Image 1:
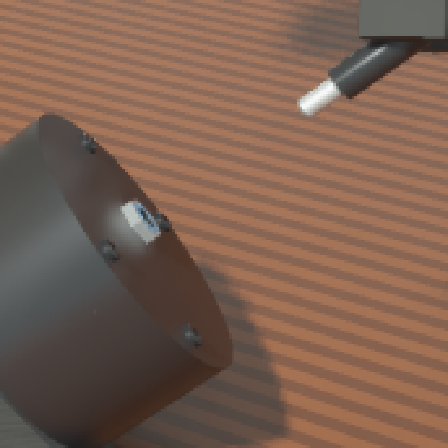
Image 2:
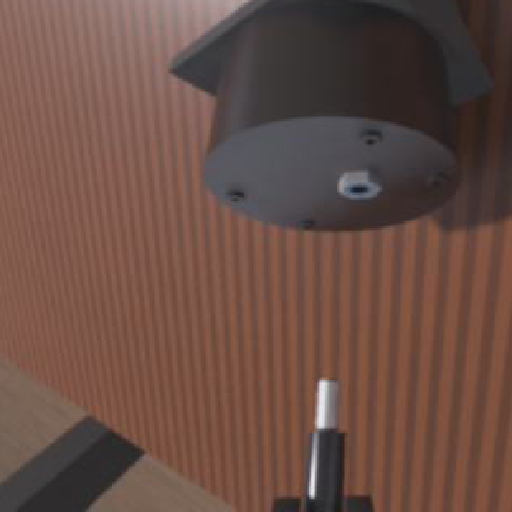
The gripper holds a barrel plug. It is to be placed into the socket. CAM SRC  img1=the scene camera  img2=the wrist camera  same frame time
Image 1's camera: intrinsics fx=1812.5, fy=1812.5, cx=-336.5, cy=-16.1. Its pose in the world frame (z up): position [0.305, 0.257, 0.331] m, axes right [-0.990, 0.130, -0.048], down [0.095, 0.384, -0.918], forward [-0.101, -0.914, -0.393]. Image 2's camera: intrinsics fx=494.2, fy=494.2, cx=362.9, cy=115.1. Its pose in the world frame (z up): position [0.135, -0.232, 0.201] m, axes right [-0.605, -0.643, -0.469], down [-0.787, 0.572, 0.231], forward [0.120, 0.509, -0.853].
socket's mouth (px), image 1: [146, 217]
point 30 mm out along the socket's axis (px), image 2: [360, 292]
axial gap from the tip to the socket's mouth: 50 mm
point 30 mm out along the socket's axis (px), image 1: [239, 153]
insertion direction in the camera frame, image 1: [-0.71, 0.60, 0.35]
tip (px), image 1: [302, 111]
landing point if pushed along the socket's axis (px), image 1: [141, 222]
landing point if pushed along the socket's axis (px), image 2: [334, 192]
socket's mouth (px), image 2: [359, 189]
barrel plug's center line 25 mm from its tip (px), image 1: [386, 51]
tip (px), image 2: [330, 379]
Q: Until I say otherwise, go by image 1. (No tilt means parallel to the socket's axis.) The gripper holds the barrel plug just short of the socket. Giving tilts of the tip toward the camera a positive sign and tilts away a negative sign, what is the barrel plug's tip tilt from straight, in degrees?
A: -2°
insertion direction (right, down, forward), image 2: [-0.01, -0.83, 0.56]
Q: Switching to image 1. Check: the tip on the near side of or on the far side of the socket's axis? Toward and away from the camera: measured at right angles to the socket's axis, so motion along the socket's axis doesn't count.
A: near side
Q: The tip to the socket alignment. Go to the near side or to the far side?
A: far side
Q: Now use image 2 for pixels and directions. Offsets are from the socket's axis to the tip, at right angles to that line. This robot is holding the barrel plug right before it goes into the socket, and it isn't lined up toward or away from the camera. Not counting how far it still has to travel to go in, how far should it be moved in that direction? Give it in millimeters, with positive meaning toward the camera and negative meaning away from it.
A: +2 mm
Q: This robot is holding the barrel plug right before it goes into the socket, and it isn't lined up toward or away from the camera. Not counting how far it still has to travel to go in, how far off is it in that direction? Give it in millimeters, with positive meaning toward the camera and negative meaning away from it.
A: -2 mm
